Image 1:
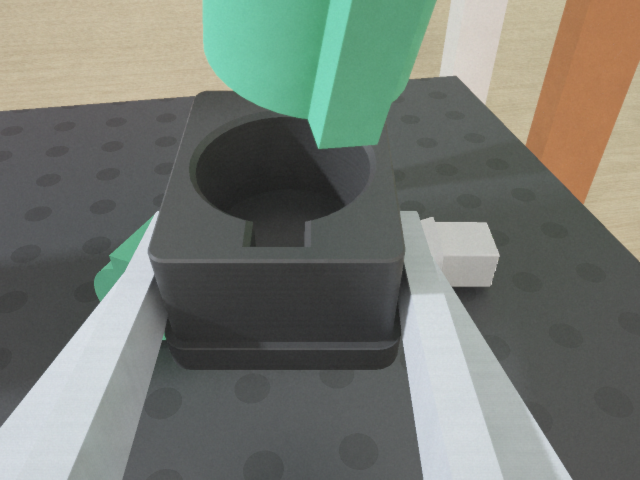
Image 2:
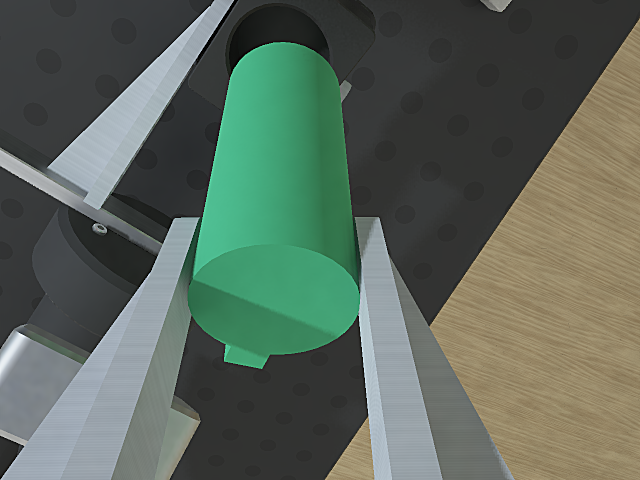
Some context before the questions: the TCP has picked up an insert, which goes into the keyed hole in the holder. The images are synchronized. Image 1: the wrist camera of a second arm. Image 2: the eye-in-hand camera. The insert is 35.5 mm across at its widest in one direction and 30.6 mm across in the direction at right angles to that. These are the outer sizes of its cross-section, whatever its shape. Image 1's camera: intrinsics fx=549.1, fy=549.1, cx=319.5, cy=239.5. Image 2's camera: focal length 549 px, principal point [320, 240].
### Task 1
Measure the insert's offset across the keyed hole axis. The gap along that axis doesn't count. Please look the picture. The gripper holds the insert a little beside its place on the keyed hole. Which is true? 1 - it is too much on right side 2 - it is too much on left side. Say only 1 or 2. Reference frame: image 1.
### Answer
1
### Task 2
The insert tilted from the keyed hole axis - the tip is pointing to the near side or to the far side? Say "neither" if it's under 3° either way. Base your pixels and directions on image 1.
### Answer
far side
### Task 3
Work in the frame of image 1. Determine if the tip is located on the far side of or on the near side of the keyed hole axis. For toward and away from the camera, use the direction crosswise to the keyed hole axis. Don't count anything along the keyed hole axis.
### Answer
near side
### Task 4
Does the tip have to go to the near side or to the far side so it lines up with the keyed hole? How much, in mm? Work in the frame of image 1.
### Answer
far side, 1.7 mm
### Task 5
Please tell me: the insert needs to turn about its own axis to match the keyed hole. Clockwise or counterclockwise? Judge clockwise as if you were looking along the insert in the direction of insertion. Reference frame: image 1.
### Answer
clockwise
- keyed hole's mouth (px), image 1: [283, 160]
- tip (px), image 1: [309, 49]
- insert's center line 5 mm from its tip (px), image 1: [314, 18]
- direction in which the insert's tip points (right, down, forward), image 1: [-0.16, 0.58, 0.79]
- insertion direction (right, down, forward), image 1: [0.00, 0.70, 0.71]
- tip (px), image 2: [284, 96]
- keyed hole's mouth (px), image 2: [279, 61]
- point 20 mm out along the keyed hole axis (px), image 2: [273, 79]
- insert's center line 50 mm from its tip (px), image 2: [278, 217]
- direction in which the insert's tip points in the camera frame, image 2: [-0.02, -0.70, 0.72]
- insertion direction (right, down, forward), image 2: [0.02, -0.53, 0.85]
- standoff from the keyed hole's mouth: 21.3 mm
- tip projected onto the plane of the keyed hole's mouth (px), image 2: [289, 75]
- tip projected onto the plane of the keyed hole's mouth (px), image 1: [310, 165]
